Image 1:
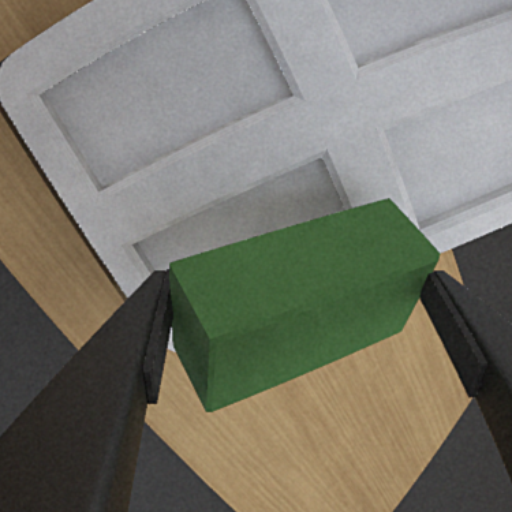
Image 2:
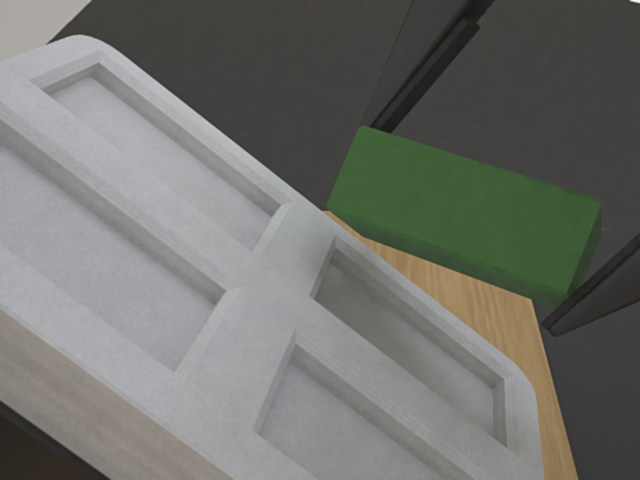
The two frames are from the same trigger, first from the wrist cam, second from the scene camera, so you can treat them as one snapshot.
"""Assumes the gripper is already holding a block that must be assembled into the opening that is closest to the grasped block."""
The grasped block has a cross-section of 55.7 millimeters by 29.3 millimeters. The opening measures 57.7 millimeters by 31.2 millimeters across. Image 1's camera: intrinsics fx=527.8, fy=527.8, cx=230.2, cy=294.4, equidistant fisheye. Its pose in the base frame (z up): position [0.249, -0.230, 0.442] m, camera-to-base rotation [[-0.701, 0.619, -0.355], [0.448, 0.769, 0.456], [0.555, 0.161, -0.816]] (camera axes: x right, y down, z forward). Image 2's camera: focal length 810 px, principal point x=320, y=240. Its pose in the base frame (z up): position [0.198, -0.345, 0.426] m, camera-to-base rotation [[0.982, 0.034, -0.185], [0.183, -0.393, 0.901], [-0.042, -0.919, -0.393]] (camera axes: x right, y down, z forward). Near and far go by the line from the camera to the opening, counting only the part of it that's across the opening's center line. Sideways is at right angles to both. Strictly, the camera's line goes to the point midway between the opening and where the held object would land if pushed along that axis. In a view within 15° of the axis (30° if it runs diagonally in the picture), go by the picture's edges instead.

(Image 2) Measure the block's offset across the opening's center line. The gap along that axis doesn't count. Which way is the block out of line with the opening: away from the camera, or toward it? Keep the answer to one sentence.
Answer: It is out of line toward the camera.
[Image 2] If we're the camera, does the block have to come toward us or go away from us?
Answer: away from us
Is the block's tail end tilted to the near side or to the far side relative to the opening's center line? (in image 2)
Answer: Far side
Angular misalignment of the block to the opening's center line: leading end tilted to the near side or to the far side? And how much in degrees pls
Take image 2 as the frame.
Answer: Near side, 26°
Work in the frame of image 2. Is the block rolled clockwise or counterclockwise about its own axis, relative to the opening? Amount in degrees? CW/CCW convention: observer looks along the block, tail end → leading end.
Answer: Clockwise, 26°
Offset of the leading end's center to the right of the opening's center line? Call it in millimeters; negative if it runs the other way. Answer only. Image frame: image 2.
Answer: -8
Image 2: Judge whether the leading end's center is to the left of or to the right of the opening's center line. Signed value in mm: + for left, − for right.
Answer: 8
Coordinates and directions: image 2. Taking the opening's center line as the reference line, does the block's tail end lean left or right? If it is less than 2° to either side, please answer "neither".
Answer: Left
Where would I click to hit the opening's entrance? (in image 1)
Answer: x=248, y=251
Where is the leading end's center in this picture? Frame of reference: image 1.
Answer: x=279, y=268
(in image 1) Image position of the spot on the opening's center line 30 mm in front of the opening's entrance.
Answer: x=249, y=310
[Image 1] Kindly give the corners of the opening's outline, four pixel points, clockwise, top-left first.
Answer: x=130, y=247, x=323, y=159, x=364, y=256, x=184, y=330
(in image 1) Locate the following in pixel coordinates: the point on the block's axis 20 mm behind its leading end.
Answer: x=324, y=332
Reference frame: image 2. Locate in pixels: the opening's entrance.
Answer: x=421, y=339
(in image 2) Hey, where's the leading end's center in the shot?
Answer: x=449, y=262
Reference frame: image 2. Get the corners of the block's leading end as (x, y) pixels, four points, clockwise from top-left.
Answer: x=329, y=211, x=561, y=295, x=566, y=312, x=362, y=236
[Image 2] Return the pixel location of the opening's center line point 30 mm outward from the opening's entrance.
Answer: x=506, y=256
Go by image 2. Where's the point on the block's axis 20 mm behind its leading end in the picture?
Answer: x=481, y=183
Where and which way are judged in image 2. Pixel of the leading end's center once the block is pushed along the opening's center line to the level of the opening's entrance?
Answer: x=392, y=321
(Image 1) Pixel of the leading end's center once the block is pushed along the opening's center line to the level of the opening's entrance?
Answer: x=275, y=231
